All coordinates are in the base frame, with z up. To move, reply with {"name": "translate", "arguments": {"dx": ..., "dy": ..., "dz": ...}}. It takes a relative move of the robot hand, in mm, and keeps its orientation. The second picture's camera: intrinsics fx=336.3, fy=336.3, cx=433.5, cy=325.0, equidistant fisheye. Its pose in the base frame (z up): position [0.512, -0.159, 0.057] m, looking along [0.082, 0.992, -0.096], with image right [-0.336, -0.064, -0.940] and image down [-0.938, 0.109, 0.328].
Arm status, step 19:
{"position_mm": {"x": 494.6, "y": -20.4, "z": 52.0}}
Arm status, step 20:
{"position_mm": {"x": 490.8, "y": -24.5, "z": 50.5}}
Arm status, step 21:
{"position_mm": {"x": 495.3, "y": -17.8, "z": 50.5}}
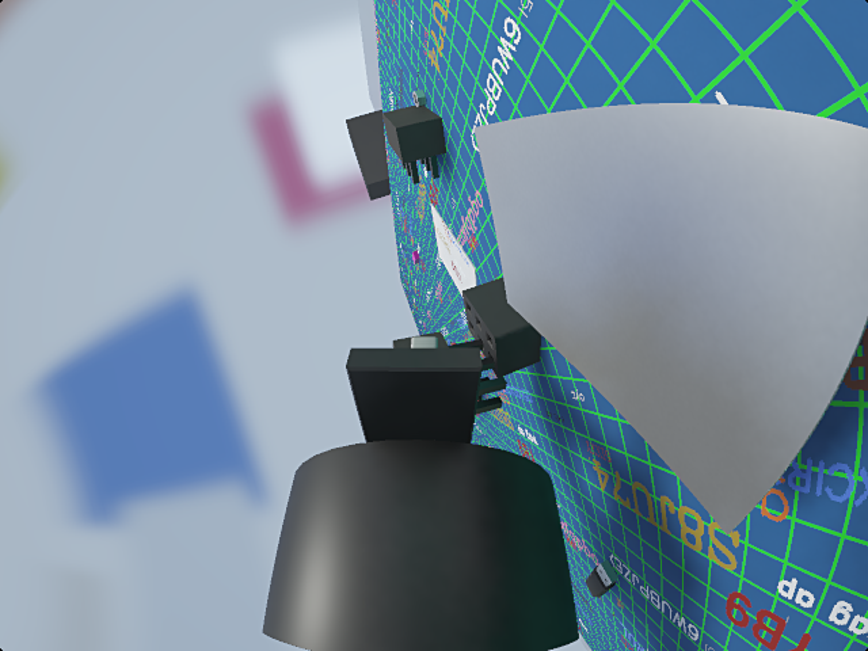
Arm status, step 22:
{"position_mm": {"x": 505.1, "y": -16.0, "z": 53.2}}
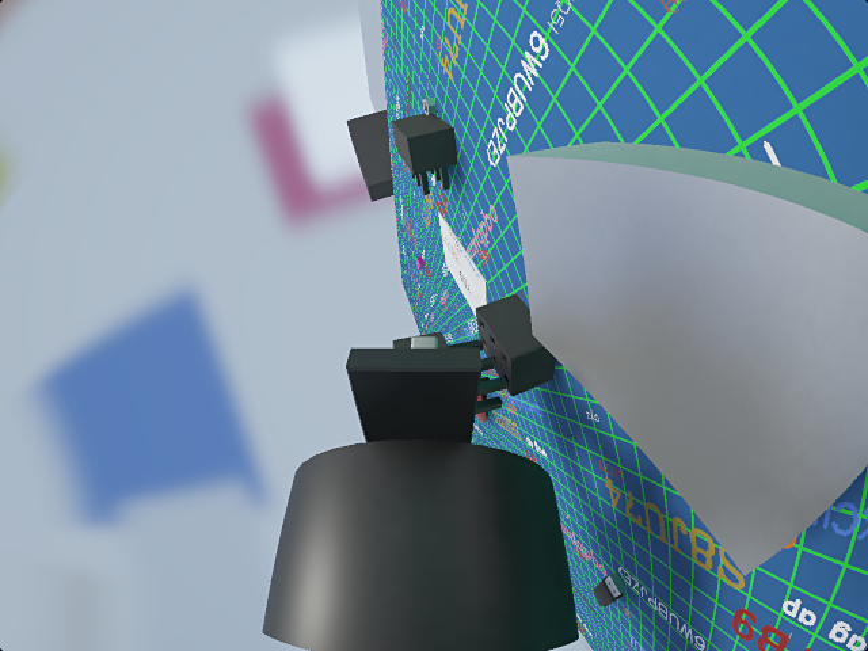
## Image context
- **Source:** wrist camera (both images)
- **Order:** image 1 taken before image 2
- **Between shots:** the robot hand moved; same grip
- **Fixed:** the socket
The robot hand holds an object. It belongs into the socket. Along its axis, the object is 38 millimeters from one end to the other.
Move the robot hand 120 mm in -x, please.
{"name": "translate", "arguments": {"dx": -120.0, "dy": 0.0, "dz": 0.0}}
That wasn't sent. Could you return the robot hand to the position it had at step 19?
{"name": "translate", "arguments": {"dx": -10.5, "dy": -4.4, "dz": -1.2}}
